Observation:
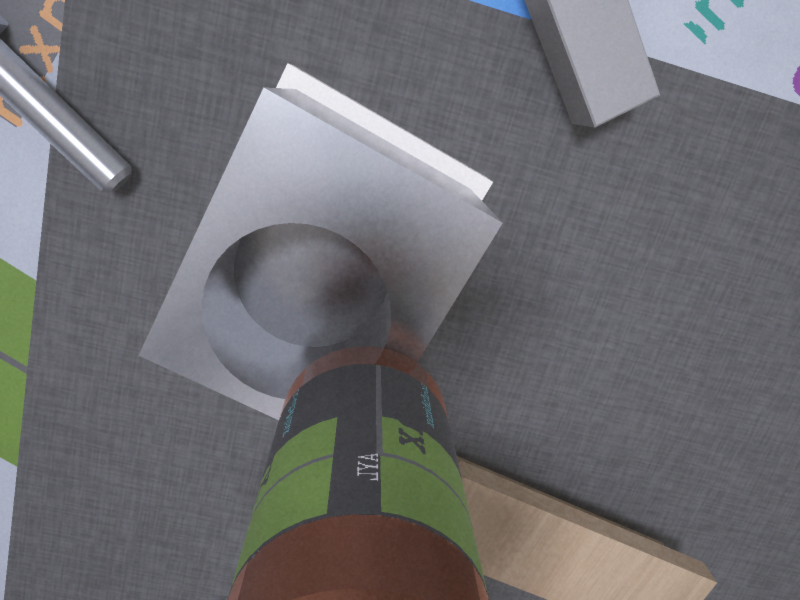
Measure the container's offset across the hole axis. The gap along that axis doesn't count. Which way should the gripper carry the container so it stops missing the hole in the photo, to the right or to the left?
It should carry it to the left.
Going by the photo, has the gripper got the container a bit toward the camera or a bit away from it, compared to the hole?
A bit away from the camera, 25 mm.
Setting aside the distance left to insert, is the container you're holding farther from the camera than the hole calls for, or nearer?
Farther
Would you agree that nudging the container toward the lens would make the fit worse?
No
